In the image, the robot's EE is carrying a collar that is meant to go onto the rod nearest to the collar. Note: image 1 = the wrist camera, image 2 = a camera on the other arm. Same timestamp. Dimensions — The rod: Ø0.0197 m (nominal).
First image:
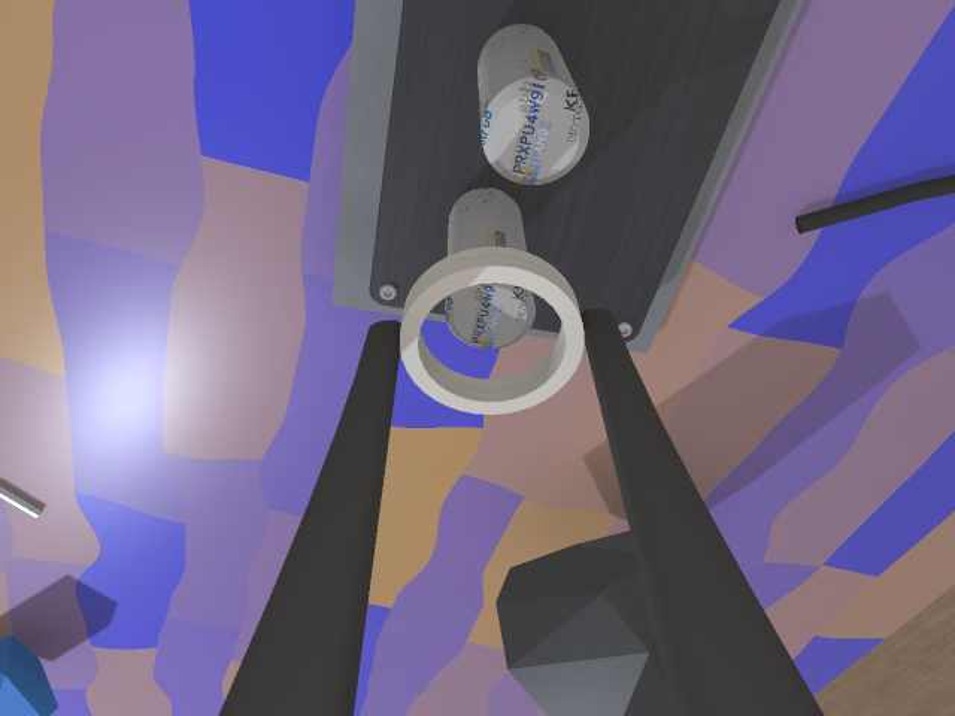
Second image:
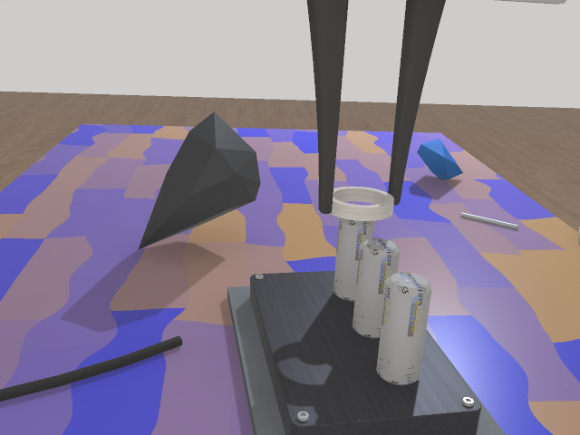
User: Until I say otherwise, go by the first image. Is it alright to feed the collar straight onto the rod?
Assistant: Yes. It's lined up and straight, so slide it straight on.
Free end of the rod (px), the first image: (490, 318)
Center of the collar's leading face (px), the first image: (490, 324)
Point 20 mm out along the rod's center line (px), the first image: (493, 376)
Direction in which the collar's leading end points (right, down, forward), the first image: [-0.01, -0.61, 0.79]
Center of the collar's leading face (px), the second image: (358, 209)
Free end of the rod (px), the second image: (357, 216)
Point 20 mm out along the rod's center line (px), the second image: (359, 181)
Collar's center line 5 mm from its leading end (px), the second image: (359, 201)
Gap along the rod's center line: 4.3 mm
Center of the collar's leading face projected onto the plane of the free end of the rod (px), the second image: (358, 217)
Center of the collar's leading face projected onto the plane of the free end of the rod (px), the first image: (490, 313)
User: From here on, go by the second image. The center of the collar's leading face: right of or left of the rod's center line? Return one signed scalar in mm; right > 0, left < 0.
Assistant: 0.6
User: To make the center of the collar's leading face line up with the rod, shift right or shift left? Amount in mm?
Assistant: 0.6 mm left
